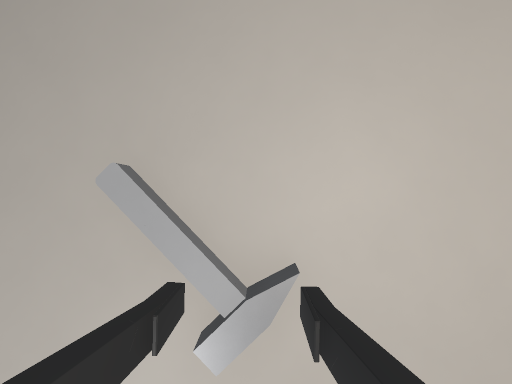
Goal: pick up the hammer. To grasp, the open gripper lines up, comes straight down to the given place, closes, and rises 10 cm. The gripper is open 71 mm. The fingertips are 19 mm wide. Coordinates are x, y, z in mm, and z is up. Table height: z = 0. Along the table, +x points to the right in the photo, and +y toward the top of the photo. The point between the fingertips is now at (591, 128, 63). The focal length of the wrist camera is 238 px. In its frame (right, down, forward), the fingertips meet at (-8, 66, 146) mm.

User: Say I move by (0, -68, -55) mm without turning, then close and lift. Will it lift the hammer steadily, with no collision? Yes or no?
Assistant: No

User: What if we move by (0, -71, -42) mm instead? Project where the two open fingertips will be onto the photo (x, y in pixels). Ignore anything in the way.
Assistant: (201, 362) and (291, 366)

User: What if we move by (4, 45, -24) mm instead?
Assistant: (201, 219) and (300, 222)
